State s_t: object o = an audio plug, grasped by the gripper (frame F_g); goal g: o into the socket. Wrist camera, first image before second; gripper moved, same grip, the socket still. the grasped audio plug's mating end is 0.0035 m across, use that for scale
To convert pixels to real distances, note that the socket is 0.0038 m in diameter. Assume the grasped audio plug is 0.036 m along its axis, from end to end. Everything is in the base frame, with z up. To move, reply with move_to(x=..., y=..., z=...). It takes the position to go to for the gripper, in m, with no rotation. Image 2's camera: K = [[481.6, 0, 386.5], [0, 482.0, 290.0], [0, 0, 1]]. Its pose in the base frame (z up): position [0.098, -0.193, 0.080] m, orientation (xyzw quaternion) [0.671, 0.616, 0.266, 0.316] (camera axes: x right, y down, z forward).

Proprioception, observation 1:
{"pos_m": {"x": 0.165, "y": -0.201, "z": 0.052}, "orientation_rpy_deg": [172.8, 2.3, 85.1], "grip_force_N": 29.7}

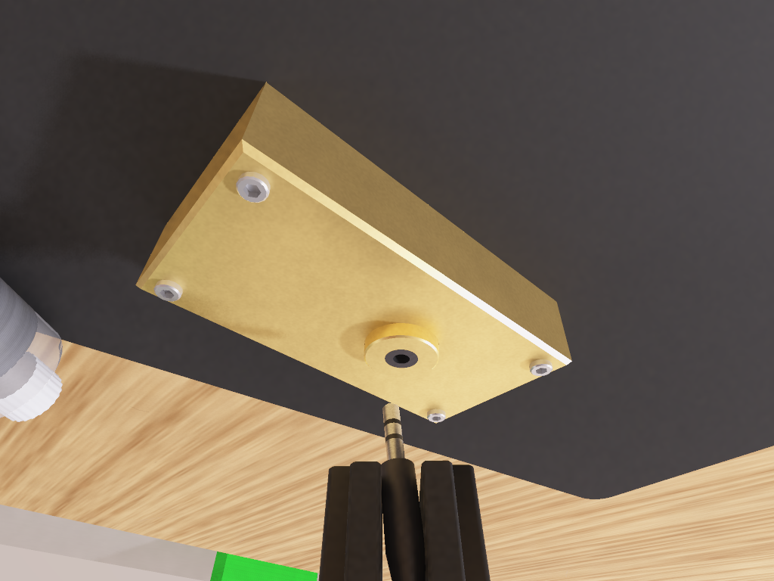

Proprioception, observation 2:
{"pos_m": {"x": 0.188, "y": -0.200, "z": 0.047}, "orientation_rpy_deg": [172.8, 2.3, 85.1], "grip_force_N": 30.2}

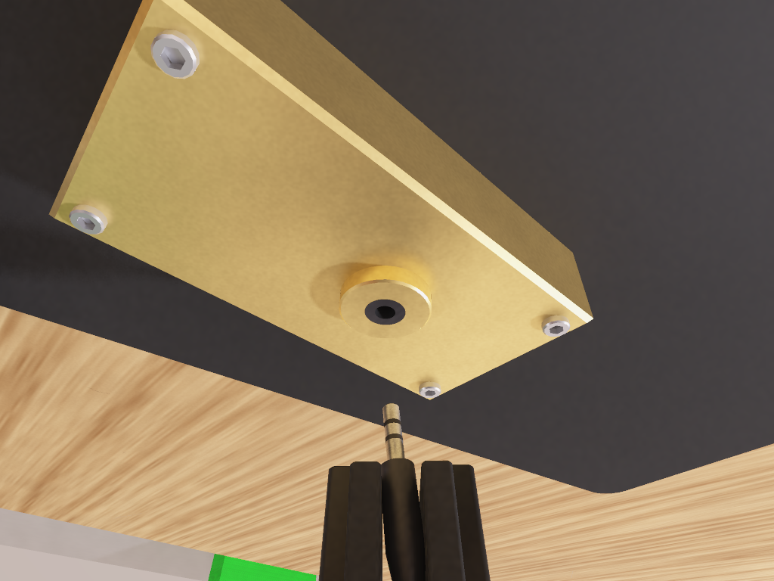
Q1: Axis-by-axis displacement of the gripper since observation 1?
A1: {"x": 0.023, "y": 0.001, "z": -0.005}
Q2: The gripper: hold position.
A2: move_to(x=0.188, y=-0.200, z=0.047)
